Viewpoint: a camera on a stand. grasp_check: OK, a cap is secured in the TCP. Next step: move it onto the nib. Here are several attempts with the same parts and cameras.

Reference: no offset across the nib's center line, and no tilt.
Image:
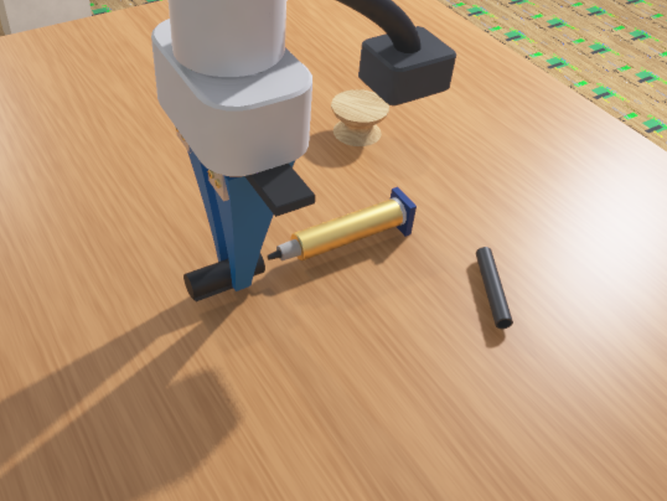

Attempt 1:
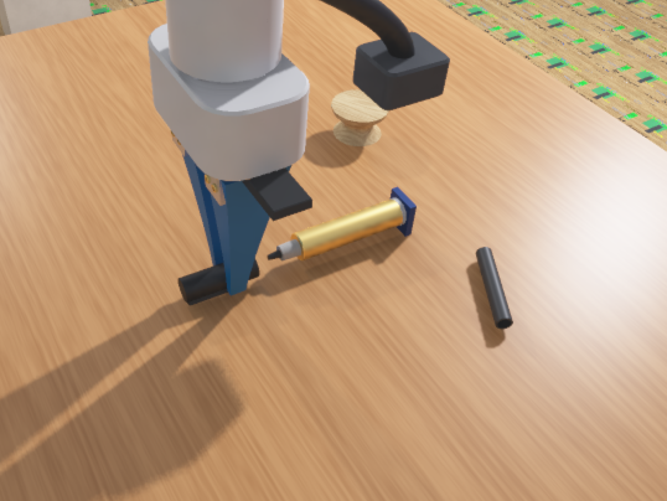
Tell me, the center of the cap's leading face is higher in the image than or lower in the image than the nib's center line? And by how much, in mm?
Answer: lower, 1.4 mm
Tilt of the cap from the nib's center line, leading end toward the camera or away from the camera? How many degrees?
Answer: toward, 2.6°
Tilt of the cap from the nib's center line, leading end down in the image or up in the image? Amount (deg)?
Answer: down, 0.4°
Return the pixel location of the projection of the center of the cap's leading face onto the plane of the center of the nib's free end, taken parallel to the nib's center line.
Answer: (268, 260)

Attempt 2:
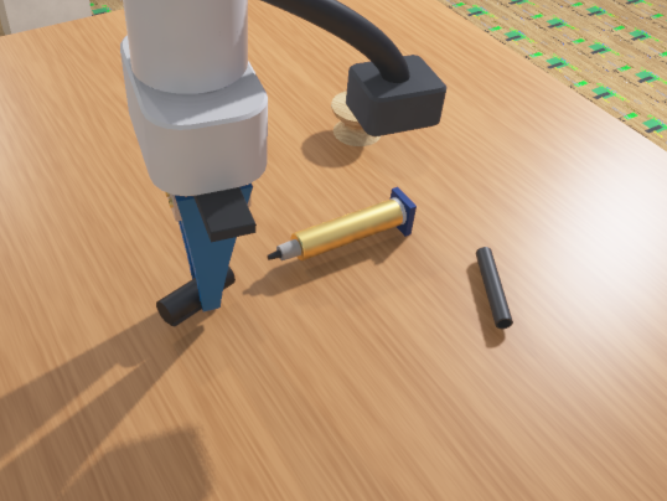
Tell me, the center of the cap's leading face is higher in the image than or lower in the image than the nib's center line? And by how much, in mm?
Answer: lower, 0.1 mm
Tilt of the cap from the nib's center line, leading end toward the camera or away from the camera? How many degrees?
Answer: away, 10.4°
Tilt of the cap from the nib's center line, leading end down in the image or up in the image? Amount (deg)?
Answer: up, 11.7°
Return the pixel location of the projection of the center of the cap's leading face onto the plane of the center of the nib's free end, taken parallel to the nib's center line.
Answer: (268, 257)
